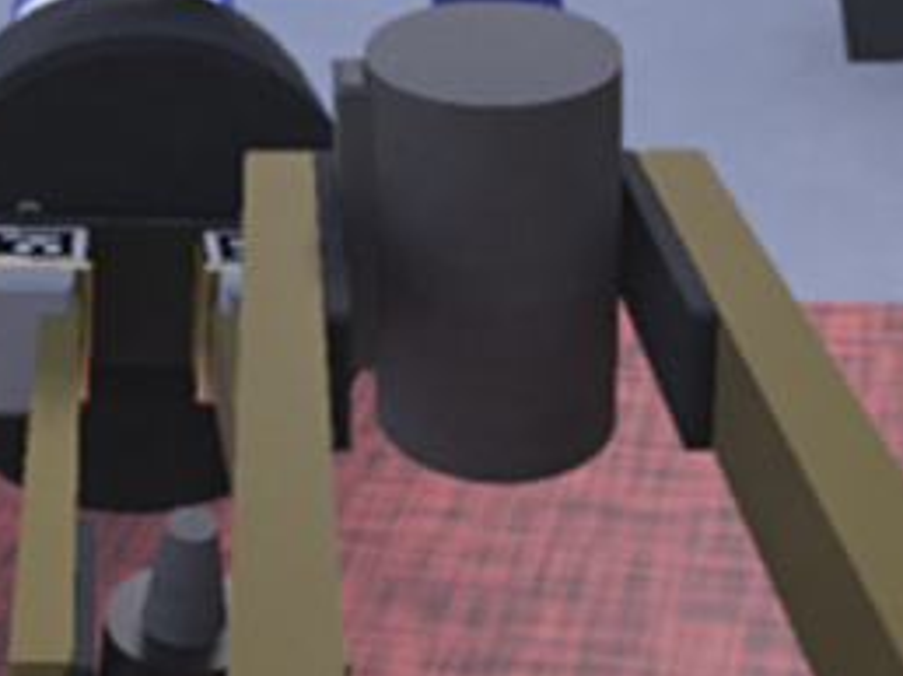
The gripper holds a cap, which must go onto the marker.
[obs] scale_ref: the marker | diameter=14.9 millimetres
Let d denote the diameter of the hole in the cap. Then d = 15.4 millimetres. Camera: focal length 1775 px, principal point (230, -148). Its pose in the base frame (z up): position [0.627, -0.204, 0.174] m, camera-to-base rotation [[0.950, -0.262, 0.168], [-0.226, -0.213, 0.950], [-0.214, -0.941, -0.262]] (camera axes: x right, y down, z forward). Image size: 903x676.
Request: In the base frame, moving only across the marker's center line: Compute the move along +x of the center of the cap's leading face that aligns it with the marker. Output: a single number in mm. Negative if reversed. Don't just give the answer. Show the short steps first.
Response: Move right ≈ -23.4 mm, along [0.90, -0.34, -0.29]
Move farther from the camera ≈ 0.2 mm, along [0.34, 0.94, -0.04]
x: -23.4 × 0.9 + 0.2 × 0.34 = -21.0 mm
Answer: -21.0
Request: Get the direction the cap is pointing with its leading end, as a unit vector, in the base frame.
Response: [-0.15, 0.07, -0.99]
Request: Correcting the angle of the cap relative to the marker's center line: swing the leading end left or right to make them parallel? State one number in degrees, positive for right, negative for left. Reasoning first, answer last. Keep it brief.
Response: Leading end at (494, 410)
30 mm back along its center line: (492, 65)
If it were straight, that would be at (541, 60)
The difference has a component of 50.0 px left
At about 13.46 px/mm, that's 50.0 / 13.46 = 3.7 mm
Its tail end leans asin(3.7 / 30) = 7° that way, so its leading end points right
Answer: -7
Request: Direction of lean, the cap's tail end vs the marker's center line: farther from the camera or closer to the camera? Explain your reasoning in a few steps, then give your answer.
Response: If it were straight, the cap would be seen about 59° from end-on
It's seen about 55° from end-on
Its tail end leans 59 - 55 = 4° closer to the camera, so its leading end points farther from the camera
Answer: closer
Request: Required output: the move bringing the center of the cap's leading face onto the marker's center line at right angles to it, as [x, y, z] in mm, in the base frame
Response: [-20.9, 8.2, 6.7]
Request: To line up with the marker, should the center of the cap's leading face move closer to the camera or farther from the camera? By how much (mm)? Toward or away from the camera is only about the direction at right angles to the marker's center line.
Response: 0.2 mm farther
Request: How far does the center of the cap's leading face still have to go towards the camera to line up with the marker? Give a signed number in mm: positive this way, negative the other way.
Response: -0.2
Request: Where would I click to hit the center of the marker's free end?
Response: (192, 523)
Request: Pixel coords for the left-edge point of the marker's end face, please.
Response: (166, 519)
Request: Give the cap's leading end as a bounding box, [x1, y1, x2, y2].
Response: [375, 343, 617, 486]
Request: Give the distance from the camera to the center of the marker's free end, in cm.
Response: 15.8 cm
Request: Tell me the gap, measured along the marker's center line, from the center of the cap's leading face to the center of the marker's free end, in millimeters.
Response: 14.5
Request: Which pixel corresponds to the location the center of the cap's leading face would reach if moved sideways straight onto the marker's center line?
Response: (205, 369)
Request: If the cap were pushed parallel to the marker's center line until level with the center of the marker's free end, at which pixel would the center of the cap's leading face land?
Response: (473, 567)
